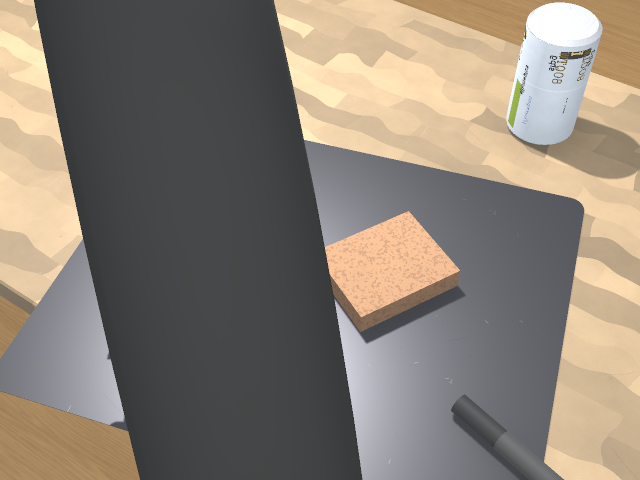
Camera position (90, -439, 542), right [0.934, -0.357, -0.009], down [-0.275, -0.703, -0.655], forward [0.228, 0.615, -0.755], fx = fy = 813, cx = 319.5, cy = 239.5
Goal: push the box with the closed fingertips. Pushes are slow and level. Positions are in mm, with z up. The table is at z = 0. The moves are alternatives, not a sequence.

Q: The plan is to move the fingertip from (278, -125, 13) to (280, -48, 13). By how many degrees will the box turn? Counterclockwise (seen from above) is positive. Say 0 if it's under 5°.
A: -28

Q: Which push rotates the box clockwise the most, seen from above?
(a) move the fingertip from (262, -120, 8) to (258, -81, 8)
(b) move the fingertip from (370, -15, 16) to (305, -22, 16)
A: (a)
